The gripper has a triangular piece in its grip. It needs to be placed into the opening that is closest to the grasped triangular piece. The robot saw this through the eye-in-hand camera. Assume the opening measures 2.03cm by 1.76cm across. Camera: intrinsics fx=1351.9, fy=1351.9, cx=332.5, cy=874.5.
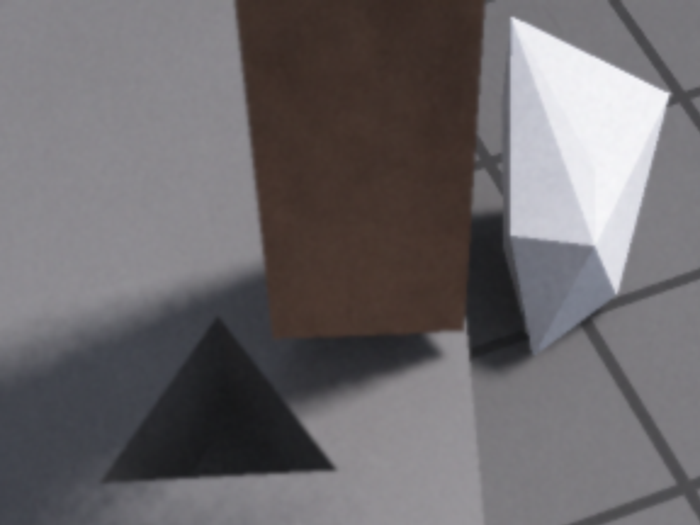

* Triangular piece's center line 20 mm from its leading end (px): (362, 88)
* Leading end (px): (367, 295)
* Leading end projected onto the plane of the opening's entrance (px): (367, 311)
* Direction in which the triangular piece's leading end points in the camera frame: [0.04, 0.37, 0.93]

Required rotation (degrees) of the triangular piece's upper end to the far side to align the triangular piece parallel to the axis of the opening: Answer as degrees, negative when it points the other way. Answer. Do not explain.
0.0
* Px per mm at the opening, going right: 11.6
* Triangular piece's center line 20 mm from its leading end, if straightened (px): (362, 88)

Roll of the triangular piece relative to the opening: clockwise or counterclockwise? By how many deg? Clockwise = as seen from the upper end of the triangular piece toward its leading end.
Clockwise, 1.4°
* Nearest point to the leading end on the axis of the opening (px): (215, 406)

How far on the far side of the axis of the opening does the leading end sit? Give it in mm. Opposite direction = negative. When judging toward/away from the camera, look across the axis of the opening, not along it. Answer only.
10.4

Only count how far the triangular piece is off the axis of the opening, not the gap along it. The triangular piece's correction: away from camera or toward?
Toward the camera.
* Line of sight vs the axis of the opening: 40.6°
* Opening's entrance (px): (218, 421)
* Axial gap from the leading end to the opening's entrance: 1.9 mm
